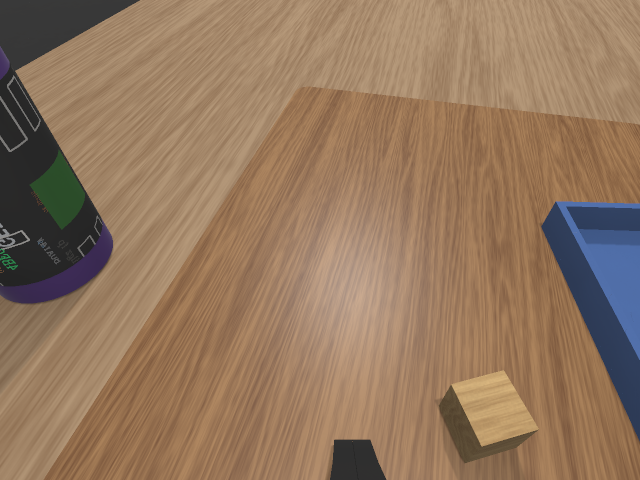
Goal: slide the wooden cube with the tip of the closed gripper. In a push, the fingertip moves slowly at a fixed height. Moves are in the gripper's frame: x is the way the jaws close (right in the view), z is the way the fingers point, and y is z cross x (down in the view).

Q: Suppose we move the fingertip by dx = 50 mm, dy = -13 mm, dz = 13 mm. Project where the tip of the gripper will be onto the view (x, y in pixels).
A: (472, 396)

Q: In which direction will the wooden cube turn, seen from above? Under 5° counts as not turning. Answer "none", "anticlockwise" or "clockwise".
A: clockwise

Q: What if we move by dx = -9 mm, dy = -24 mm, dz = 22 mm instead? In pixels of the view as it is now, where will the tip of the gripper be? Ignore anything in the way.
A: (327, 363)
